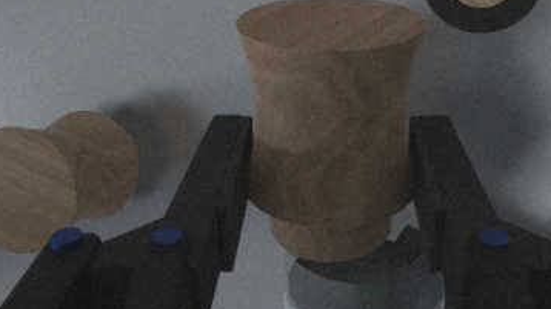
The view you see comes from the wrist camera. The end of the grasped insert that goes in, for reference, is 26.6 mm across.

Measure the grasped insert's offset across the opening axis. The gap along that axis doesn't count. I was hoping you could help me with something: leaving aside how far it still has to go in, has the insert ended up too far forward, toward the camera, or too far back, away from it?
forward

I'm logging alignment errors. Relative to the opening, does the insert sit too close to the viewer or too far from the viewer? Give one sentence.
It sits too close to the viewer.

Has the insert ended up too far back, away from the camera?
No

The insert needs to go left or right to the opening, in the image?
Right

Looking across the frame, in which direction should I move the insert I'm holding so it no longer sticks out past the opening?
To the right.
